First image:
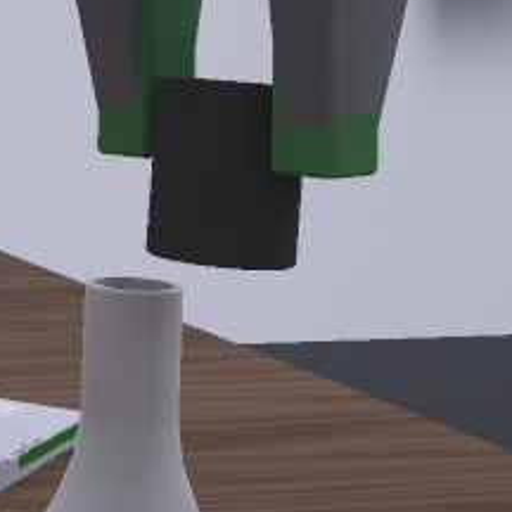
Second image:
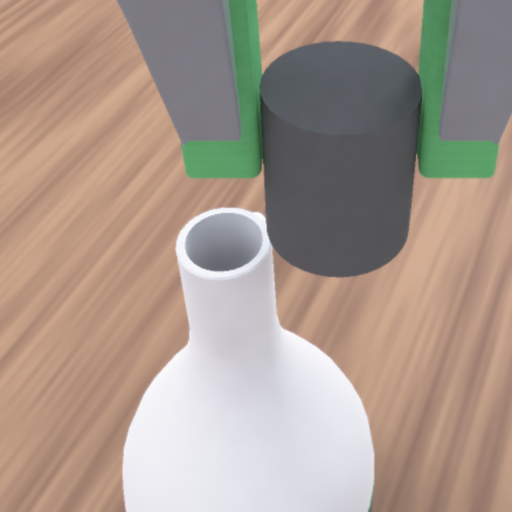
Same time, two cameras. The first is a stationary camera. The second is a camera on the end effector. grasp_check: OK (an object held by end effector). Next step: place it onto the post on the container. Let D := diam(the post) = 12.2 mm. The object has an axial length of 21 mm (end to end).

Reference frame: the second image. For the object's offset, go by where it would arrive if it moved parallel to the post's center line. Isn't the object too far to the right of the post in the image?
Yes

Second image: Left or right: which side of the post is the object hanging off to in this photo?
right

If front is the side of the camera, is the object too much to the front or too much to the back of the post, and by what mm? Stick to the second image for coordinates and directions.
Too much to the front, 4 mm.

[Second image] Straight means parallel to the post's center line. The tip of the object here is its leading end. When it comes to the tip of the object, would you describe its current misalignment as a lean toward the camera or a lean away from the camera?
Toward

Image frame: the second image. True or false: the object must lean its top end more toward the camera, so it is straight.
True

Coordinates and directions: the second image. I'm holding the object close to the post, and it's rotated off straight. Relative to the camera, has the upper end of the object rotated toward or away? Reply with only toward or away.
away
